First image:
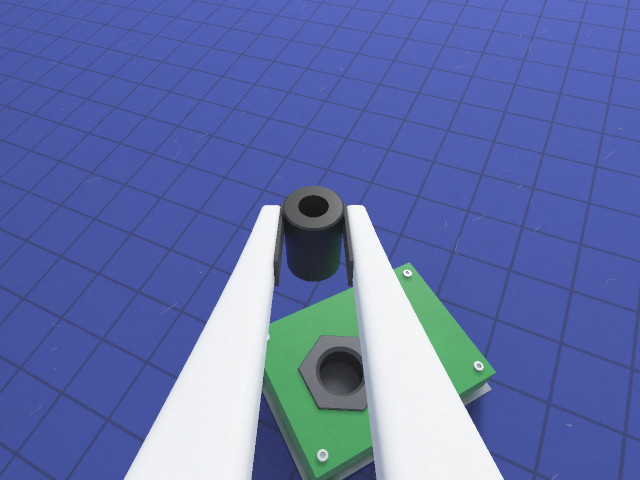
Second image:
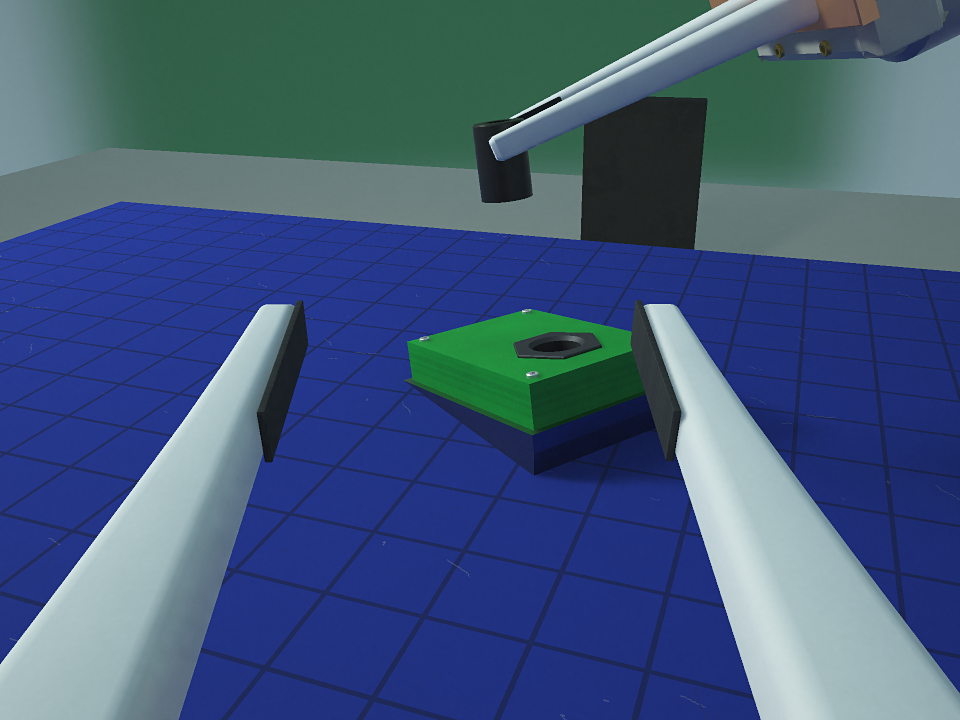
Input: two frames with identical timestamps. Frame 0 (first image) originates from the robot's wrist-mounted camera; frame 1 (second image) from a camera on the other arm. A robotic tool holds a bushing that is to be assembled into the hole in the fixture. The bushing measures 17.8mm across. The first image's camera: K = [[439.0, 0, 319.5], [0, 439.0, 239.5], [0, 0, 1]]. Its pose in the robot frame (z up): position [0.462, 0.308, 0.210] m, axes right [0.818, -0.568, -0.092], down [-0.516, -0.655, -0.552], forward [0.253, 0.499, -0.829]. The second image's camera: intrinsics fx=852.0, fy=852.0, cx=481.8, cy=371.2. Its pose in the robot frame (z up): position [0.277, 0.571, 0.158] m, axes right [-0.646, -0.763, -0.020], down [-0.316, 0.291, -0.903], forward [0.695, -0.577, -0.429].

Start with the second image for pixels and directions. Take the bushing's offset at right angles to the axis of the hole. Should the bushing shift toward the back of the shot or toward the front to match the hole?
Toward the back
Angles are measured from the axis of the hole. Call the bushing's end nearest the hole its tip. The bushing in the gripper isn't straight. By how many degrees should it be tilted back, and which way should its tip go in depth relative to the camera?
2.7°, tip toward the camera
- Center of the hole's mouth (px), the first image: (341, 370)
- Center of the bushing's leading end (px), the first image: (313, 259)
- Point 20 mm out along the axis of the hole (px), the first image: (346, 350)
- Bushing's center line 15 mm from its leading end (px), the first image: (313, 229)
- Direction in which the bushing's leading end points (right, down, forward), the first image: [-0.01, 0.63, 0.77]
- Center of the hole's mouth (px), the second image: (556, 343)
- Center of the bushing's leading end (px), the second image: (507, 197)
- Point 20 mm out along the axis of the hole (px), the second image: (551, 292)
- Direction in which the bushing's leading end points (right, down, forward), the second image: [0.13, 0.93, 0.34]
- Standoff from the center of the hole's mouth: 58.1 mm
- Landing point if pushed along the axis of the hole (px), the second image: (523, 358)
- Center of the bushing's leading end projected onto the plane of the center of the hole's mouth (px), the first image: (307, 337)
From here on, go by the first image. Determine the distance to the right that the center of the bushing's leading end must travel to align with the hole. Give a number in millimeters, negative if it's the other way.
16.3
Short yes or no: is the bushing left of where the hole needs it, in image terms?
Yes
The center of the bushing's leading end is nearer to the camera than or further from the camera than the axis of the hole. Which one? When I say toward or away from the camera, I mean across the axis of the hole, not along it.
Further
